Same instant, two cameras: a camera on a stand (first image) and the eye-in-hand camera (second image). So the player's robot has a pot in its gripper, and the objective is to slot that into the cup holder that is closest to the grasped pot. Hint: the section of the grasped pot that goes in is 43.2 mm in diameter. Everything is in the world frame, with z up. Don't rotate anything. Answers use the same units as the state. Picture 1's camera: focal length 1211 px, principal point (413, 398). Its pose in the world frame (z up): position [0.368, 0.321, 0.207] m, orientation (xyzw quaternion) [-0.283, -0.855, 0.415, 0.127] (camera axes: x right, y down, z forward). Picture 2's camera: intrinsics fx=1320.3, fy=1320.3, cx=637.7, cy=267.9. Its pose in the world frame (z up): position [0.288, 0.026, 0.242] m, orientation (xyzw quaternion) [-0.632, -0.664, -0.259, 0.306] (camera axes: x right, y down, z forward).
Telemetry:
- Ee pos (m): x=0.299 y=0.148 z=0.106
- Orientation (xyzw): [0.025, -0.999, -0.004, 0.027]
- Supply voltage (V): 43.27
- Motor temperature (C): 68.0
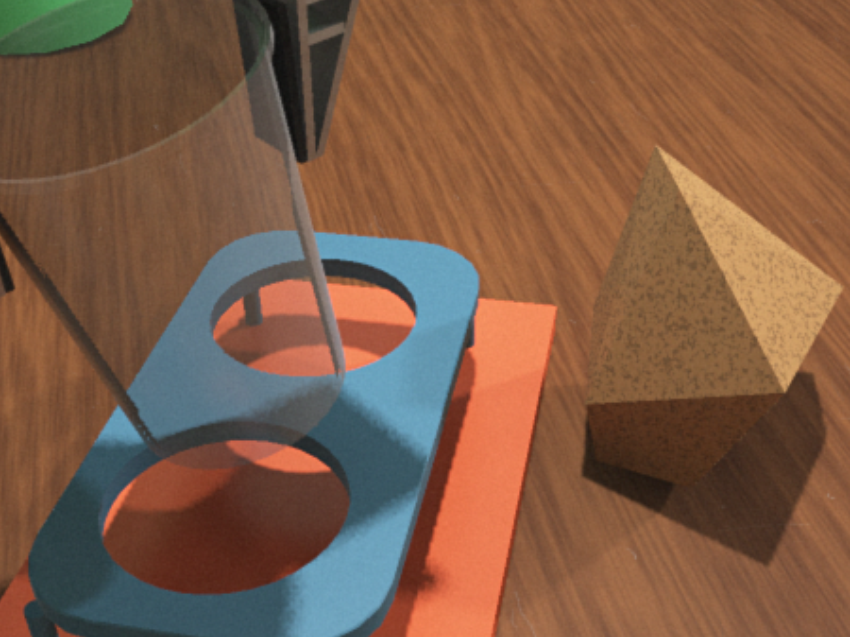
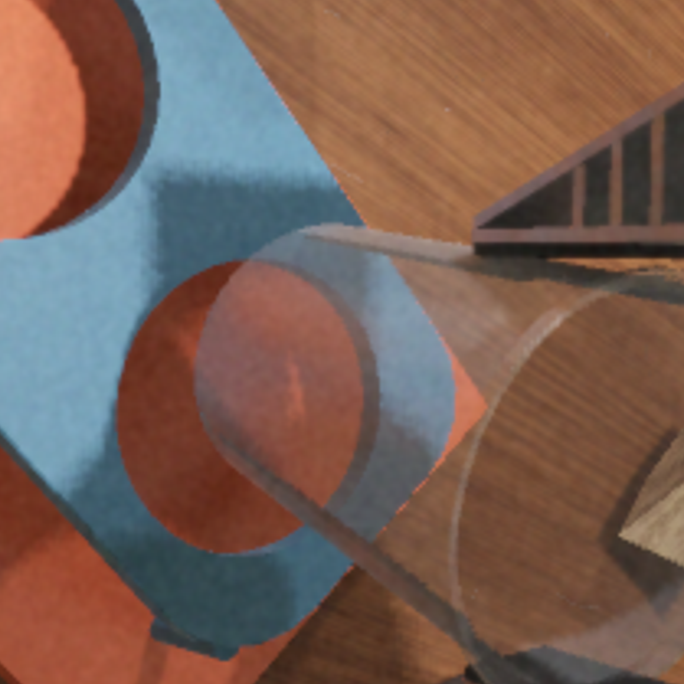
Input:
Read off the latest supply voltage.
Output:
43.27 V
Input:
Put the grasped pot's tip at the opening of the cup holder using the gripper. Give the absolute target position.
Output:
x=0.307 y=0.152 z=0.082
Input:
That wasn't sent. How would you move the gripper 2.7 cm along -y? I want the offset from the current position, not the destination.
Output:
x=0.000 y=-0.027 z=0.000
